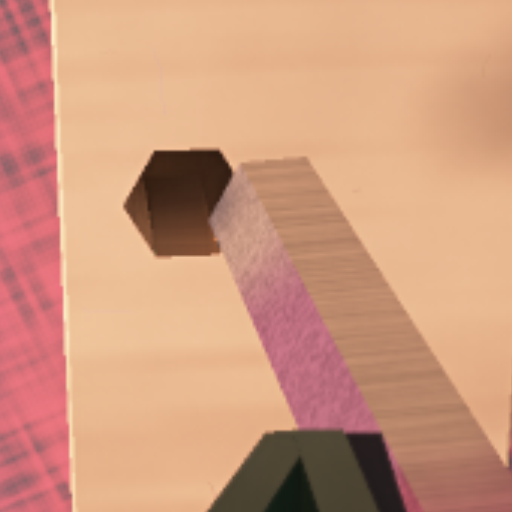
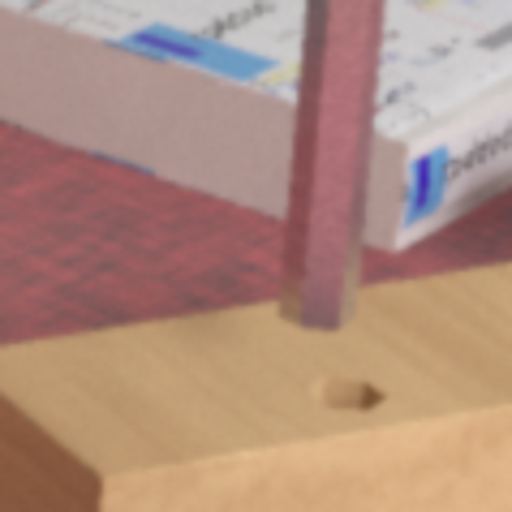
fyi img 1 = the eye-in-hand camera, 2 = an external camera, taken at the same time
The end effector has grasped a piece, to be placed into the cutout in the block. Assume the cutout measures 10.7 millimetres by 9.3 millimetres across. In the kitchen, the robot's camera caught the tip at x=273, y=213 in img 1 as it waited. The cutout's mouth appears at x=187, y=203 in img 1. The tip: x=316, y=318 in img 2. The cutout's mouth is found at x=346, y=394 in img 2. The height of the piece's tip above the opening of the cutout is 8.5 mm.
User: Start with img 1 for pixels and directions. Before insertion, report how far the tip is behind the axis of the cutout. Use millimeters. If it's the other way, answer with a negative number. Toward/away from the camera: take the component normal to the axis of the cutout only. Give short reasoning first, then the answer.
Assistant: Img 1: tip at x=273, y=213, cutout at x=187, y=203
Img 2: tip at x=316, y=318, cutout at x=346, y=394
Let g be the gap along the axis, d the offset away from img 1's camera, and s the offset to the right in img 1
s ≈ 6.4 mm
In img 1 it looks 2.2 mm out along the axis: 0.35 g + 0.94 d - 0.06 s = 2.2
In img 2 it looks 9.2 mm out along the axis: 0.91 g + 0.33 d + 0.26 s = 9.2
Solving: g = 8.4 mm, d = -0.4 mm
=> -0.4

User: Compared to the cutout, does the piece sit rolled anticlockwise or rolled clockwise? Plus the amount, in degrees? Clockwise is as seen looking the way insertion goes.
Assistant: Anticlockwise, 2°

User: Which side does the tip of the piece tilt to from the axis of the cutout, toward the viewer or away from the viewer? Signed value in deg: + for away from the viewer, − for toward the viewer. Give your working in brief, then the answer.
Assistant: Tip at x=273, y=213
30 mm back along its center line: x=363, y=380
If it were straight, that would be at x=332, y=381
The difference has a component of 8.5 px away from the viewer
At about 14.48 px/mm, that's 8.5 / 14.48 = 0.6 mm
Its back end leans asin(0.6 / 30) = 1° that way, so its tip points toward the viewer
=> -1

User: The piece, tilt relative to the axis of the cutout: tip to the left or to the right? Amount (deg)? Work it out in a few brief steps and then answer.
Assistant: Tip at x=273, y=213
30 mm back along its center line: x=363, y=380
If it were straight, that would be at x=332, y=381
The difference has a component of 30.0 px to the right
At about 16.4 px/mm, that's 30.0 / 16.4 = 1.8 mm
Its back end leans asin(1.8 / 30) = 3° that way, so its tip points to the left
=> Left, 3°

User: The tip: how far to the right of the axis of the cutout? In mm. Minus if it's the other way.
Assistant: 6.4

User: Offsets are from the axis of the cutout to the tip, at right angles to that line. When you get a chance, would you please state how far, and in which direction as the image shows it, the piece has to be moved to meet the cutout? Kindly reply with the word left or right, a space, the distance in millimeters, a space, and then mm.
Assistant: left 6.4 mm
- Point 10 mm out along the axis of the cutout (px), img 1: x=196, y=247
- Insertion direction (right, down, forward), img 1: [-0.04, -0.42, 0.91]
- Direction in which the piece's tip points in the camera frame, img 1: [-0.11, -0.42, 0.90]
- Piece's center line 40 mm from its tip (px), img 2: x=343, y=25
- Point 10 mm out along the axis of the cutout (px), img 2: x=356, y=324
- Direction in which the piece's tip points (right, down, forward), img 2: [-0.05, 0.89, 0.45]
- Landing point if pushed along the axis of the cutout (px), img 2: x=308, y=377
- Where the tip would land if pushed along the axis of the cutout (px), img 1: x=261, y=177
